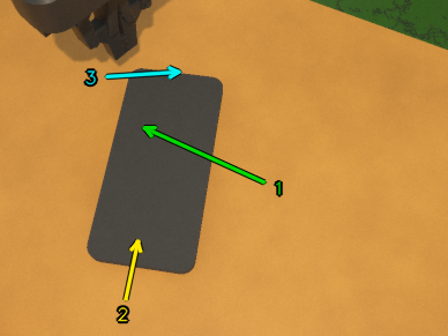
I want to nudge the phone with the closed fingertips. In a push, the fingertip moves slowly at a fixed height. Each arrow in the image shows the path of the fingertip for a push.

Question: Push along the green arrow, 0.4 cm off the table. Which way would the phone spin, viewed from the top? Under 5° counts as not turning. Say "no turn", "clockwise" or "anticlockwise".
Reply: anticlockwise

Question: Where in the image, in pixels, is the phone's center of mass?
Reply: (160, 163)

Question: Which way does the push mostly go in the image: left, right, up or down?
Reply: left
